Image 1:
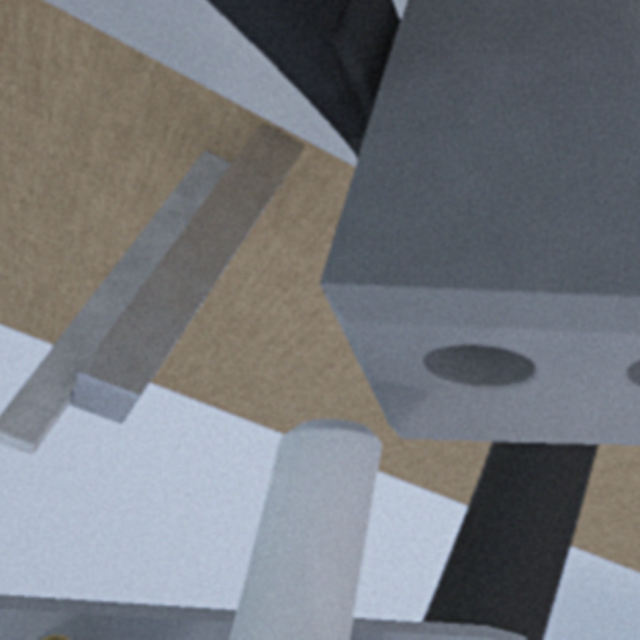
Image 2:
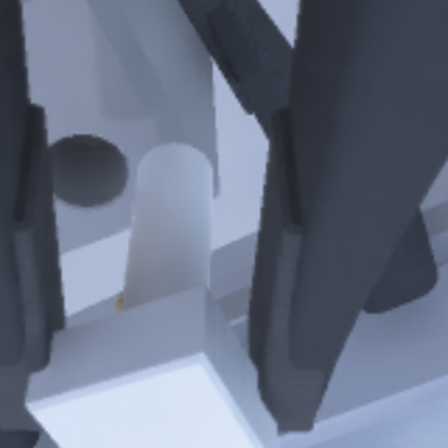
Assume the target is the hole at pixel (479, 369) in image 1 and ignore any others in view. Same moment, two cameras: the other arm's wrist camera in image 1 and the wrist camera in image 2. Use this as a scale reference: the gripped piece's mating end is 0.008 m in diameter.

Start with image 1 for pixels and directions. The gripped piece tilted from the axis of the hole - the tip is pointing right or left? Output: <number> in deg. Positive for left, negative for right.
3
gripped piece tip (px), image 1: [334, 429]
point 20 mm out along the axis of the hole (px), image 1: [440, 637]
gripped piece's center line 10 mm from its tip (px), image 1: [305, 567]
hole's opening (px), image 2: [84, 173]
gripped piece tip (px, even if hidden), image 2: [175, 169]
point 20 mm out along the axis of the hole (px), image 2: [73, 293]
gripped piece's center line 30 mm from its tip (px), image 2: [160, 378]
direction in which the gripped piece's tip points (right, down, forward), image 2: [0.05, -0.72, 0.69]
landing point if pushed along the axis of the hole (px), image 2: [175, 138]
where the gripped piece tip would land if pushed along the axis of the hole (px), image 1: [351, 364]

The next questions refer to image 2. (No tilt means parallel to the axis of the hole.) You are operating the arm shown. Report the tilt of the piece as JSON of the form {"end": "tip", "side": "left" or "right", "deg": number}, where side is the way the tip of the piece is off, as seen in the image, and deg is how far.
{"end": "tip", "side": "right", "deg": 3}

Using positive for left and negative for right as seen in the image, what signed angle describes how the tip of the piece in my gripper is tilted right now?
-3°
